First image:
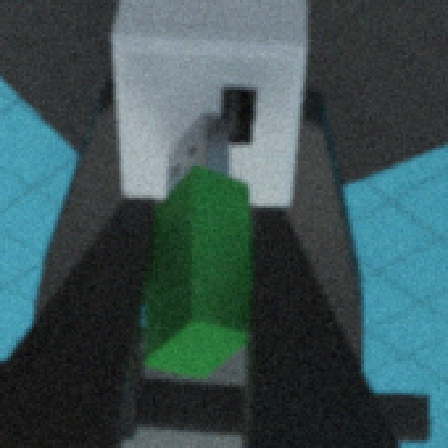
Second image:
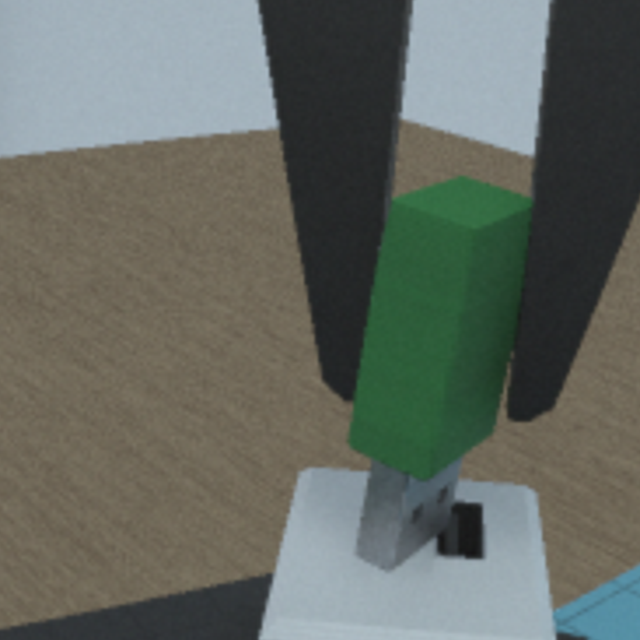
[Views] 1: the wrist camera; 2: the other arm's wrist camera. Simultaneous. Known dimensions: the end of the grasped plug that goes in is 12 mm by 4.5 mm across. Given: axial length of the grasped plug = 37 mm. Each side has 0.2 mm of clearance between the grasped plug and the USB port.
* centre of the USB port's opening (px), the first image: (238,117)
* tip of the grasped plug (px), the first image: (197,137)
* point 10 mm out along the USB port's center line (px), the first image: (235,165)
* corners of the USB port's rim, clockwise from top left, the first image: (223,86), (257,87), (253,146), (221,144)
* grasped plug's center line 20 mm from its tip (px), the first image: (197,243)
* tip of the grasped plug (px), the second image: (402,542)
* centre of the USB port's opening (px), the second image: (460,529)
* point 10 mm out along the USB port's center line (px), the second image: (470,445)
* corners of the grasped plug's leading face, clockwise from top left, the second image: (352,556), (412,512), (448,528), (390,574)
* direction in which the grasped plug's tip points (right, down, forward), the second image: [-0.16, 0.91, 0.37]
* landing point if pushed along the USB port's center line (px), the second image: (401,545)
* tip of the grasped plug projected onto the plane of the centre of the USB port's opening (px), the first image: (197,135)
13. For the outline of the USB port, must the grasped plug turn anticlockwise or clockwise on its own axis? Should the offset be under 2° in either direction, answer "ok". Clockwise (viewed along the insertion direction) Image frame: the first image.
anticlockwise
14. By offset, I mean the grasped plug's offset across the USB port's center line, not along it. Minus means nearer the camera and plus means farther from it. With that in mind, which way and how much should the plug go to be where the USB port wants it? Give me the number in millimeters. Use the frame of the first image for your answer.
-4.8 mm
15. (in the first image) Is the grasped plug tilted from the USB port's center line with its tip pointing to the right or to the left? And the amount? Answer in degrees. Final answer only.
left, 5°
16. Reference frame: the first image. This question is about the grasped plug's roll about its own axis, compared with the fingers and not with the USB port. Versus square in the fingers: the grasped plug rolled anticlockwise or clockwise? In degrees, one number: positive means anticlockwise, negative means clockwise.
-26
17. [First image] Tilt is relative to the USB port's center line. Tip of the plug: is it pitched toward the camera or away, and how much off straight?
Toward, 3°
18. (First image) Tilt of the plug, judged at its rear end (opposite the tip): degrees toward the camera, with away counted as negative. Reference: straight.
-3°
